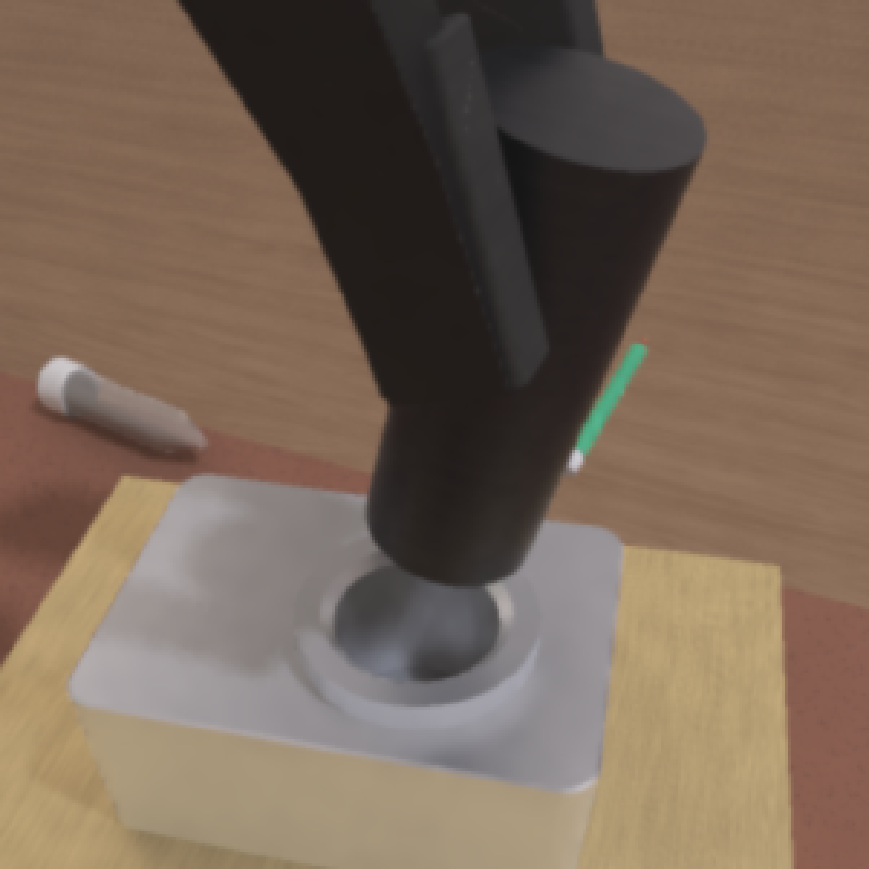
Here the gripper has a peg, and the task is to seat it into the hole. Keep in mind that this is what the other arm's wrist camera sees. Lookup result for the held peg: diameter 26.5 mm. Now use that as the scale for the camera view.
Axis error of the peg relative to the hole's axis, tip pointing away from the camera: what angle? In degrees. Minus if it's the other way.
4
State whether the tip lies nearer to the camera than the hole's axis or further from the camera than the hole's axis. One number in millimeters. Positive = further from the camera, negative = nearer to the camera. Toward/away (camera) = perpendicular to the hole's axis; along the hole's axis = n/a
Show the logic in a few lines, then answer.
Tip at [449, 521], hole at [416, 610]
Gap along the axis ≈ 21.9 mm
Pushed straight in, it lands at [445, 619]
Its miss has a component of 8.0 px nearer to the camera
Scale that way ≈ 4.21 px/mm
Offset = 8.0 / 4.21 = 1.9 mm
Final answer: -1.9
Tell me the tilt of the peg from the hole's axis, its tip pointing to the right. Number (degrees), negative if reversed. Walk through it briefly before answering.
Tip at [449, 521]
50 mm back along its center line: [547, 220]
If it were straight, that would be at [463, 197]
The difference has a component of 84.2 px to the right
At about 8.65 px/mm, that's 84.2 / 8.65 = 9.7 mm
Its tail end leans asin(9.7 / 50) = 11° that way, so its tip points to the left
Final answer: -11
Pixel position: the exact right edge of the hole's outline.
[501, 612]
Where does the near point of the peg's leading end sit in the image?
[447, 585]
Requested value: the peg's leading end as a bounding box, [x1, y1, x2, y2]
[365, 462, 532, 587]
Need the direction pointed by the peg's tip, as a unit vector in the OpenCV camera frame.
[-0.16, 0.59, 0.79]
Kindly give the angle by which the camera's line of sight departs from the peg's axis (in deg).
46 degrees
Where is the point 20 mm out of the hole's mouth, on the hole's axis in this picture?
[417, 522]
